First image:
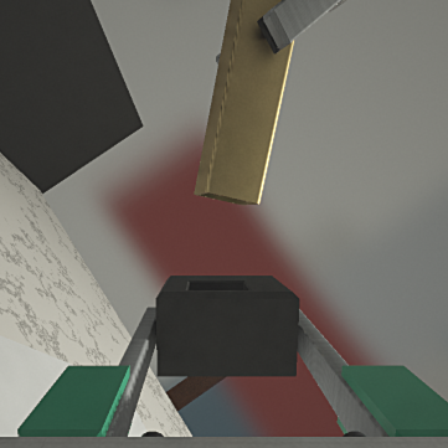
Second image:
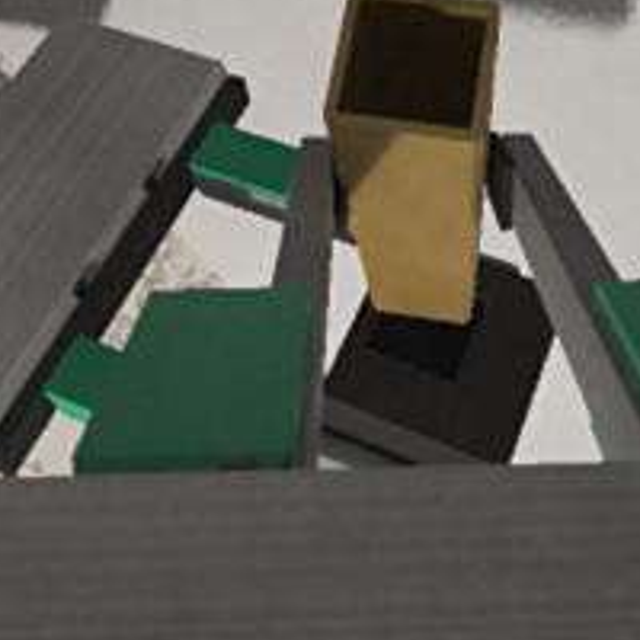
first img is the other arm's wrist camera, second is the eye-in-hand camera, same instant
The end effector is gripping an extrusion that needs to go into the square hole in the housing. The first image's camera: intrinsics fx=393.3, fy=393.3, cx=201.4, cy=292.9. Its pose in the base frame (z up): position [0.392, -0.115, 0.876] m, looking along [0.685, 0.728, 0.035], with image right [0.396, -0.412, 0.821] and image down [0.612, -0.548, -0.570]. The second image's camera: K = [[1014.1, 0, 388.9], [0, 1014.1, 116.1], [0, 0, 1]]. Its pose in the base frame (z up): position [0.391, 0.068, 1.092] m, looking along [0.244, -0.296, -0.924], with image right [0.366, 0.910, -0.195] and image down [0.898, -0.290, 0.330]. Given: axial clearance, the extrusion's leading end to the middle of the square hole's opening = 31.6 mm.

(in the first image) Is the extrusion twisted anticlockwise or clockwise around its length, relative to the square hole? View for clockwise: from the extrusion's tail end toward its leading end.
anticlockwise
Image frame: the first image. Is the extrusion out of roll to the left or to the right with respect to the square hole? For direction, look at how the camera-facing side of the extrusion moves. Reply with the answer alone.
right
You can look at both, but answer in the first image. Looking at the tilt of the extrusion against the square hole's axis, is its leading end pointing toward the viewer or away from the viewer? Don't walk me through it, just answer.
toward
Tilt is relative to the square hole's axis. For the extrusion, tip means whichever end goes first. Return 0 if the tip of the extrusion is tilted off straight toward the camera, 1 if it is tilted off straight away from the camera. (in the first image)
0
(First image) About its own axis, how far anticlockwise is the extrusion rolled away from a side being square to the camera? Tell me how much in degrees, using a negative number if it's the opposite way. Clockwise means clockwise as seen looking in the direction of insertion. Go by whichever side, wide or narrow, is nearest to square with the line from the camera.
15.7
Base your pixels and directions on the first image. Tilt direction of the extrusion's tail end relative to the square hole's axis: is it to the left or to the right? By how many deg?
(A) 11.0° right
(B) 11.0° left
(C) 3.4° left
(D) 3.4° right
A
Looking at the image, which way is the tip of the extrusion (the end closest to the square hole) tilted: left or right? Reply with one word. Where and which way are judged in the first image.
left
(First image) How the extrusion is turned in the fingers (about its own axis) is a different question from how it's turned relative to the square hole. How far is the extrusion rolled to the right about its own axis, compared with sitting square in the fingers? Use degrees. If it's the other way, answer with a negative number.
-11.1
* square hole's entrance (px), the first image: (217, 285)
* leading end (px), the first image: (225, 199)
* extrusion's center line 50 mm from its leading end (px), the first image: (254, 52)
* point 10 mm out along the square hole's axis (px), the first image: (217, 258)
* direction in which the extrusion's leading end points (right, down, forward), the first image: [-0.19, 0.97, 0.15]
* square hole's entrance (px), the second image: (426, 322)
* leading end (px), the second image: (427, 268)
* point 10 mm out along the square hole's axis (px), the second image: (427, 303)
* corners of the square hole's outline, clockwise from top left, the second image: (401, 267), (486, 299), (453, 381), (364, 345)
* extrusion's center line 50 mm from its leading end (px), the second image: (421, 179)
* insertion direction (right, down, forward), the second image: [0.00, 0.59, 0.81]
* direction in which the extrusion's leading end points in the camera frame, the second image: [0.05, 0.42, 0.90]
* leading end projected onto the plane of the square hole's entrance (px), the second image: (423, 332)
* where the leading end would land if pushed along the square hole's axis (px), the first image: (224, 284)
